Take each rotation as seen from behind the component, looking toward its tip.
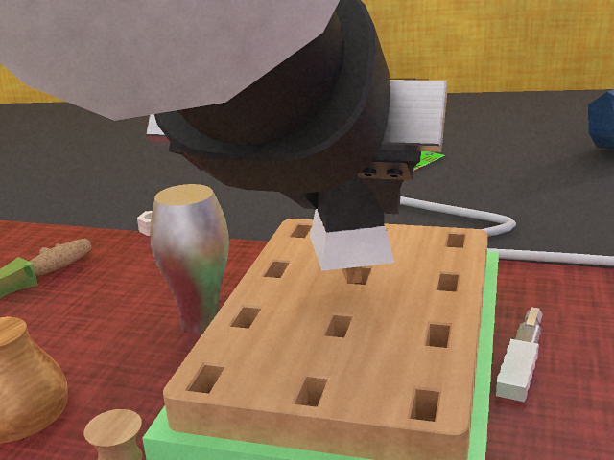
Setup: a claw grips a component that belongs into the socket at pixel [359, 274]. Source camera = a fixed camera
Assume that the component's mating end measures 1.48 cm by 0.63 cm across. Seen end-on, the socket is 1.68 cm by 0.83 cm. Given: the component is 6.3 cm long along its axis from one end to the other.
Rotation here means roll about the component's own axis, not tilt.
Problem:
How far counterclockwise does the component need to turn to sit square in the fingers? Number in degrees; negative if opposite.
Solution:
-24
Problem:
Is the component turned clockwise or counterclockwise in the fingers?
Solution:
counterclockwise
